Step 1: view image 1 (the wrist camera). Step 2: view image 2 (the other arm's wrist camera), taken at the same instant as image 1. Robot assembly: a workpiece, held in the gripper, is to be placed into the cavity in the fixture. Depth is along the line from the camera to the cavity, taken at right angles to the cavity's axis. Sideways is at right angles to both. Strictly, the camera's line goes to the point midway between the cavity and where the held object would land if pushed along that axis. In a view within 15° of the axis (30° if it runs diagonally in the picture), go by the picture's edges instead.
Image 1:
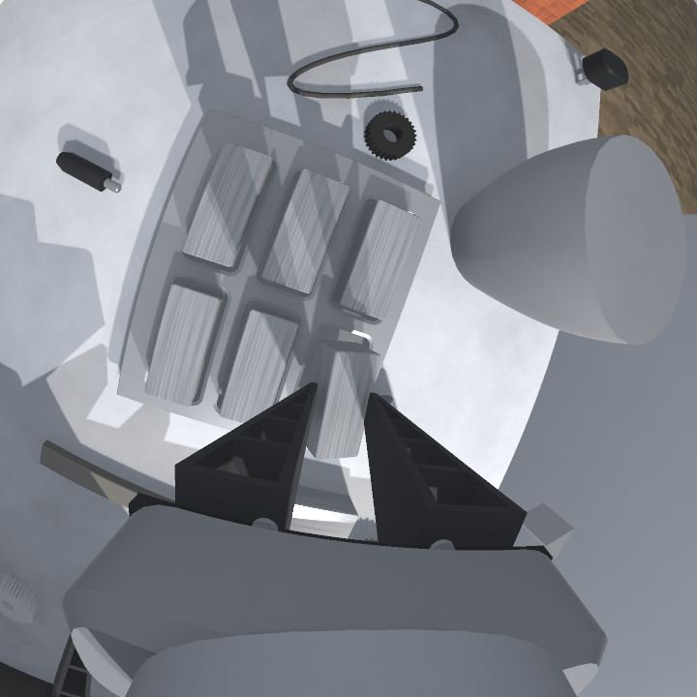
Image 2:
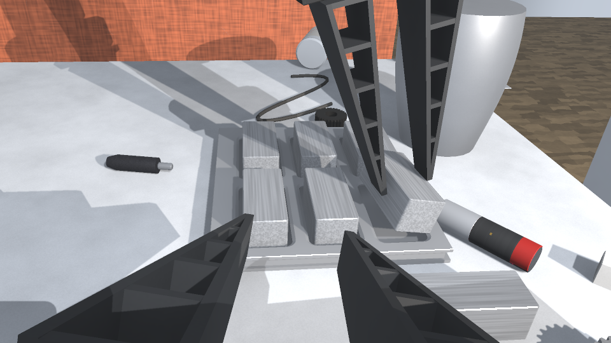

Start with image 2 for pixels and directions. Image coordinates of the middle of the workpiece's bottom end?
x=392, y=203
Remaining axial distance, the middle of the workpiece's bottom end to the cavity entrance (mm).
5.6 mm
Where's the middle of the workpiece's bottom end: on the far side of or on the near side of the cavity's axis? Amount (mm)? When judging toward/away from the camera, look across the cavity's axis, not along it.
near side, 2.1 mm
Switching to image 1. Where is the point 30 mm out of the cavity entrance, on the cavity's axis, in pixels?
x=339, y=403
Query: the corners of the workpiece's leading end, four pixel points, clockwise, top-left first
x=317, y=339, x=358, y=343, x=338, y=436, x=299, y=438
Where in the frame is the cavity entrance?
x=327, y=384
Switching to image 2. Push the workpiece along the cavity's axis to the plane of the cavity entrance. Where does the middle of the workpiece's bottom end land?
x=391, y=210
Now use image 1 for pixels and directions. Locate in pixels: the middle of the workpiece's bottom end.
x=328, y=391
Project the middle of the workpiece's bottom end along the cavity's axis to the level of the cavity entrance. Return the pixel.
x=326, y=388
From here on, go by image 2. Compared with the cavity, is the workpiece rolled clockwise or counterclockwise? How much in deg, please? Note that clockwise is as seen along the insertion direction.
counterclockwise, 10°
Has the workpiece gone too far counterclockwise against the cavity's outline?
Yes
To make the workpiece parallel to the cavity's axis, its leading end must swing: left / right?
right
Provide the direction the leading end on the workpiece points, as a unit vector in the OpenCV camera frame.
[-0.29, 0.84, 0.46]
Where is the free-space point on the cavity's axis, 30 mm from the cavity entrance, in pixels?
x=396, y=170
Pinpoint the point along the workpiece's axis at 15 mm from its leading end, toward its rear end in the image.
x=401, y=185
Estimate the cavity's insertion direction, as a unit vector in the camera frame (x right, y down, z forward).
[-0.05, 0.86, 0.52]
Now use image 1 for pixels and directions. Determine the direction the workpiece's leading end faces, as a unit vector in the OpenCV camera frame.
[-0.46, -0.27, 0.85]
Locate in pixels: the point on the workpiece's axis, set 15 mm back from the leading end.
x=340, y=402
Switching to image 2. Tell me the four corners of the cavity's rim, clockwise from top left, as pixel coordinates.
x=356, y=182, x=399, y=181, x=429, y=239, x=379, y=241
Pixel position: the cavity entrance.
x=390, y=208
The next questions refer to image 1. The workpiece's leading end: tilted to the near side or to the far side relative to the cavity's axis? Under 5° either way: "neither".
near side
